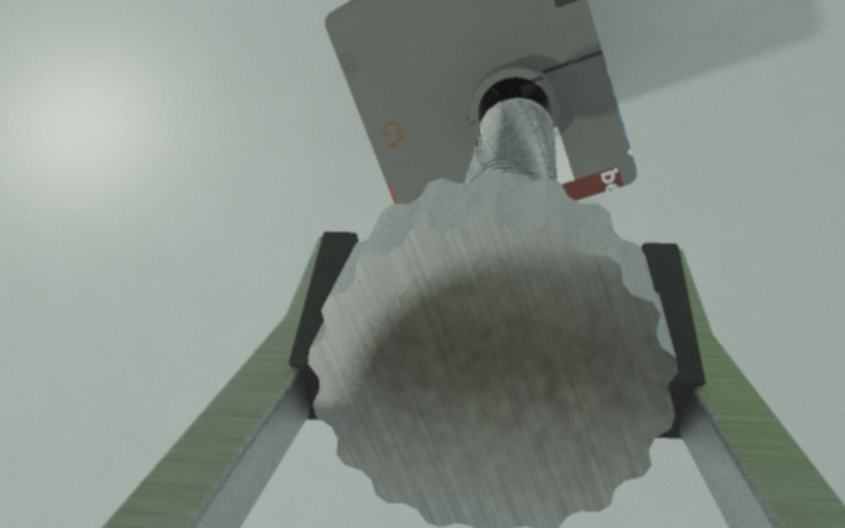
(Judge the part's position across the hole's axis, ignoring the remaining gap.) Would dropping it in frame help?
No

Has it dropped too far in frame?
Yes

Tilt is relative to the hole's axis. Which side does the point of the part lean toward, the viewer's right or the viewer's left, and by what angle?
The viewer's right, 2.1°

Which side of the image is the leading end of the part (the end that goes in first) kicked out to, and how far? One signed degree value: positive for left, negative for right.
-2.1°
